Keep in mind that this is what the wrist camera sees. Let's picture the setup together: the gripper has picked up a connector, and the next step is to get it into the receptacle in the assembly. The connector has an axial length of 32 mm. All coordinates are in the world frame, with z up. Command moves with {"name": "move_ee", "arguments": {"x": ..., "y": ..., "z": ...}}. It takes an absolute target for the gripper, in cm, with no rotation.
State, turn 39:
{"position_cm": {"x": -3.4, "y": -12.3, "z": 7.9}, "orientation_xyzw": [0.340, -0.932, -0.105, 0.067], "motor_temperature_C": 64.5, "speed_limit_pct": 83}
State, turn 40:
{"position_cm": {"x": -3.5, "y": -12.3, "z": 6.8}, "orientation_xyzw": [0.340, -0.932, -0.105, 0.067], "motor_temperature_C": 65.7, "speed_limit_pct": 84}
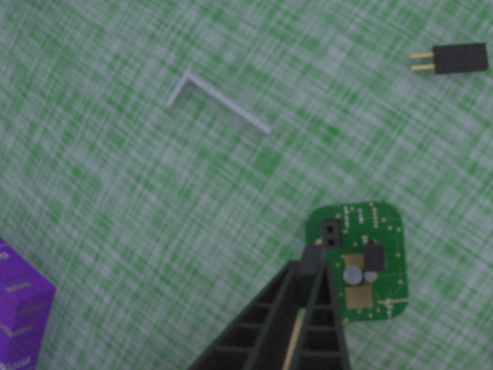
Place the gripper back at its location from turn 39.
{"name": "move_ee", "arguments": {"x": -3.4, "y": -12.3, "z": 7.9}}
